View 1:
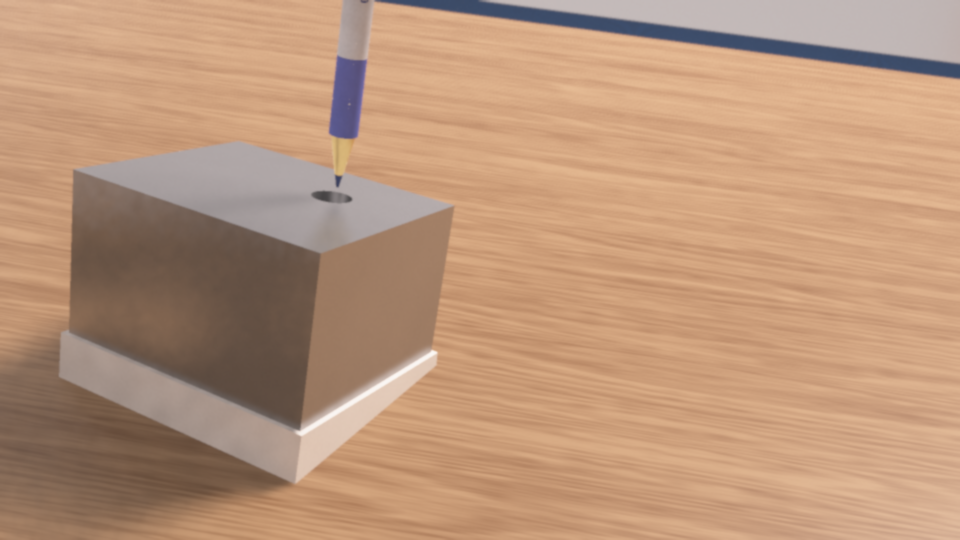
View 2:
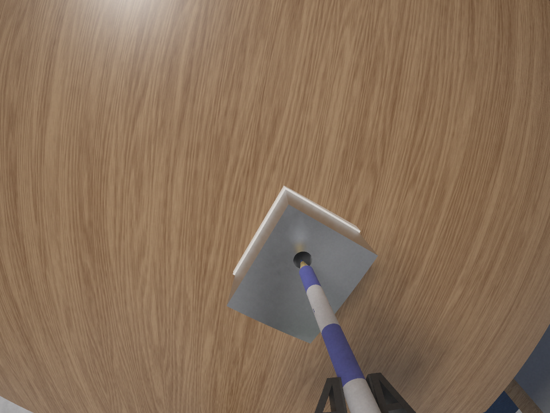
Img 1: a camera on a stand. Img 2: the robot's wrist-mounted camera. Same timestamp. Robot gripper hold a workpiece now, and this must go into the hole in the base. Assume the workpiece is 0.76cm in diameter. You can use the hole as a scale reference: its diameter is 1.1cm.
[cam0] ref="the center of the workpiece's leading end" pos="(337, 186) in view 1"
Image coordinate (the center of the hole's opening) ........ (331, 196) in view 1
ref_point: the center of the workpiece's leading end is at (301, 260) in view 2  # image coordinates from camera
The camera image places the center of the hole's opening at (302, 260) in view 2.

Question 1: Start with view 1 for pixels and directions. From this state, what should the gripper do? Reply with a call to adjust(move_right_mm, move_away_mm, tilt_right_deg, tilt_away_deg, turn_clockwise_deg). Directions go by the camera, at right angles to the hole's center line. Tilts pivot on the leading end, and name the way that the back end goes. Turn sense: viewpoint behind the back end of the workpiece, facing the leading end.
adjust(-1.1, -1.1, 0, 5, 0)
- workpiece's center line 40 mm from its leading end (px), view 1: (354, 36)
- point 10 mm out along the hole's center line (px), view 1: (336, 160)
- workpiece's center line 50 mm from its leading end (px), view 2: (322, 309)
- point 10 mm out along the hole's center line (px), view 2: (304, 267)
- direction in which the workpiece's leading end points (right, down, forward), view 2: [-0.09, -0.24, 0.97]
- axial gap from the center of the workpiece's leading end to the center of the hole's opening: 2.6 mm
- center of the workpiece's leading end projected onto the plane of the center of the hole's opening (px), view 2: (300, 258)
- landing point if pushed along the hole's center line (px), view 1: (336, 196)
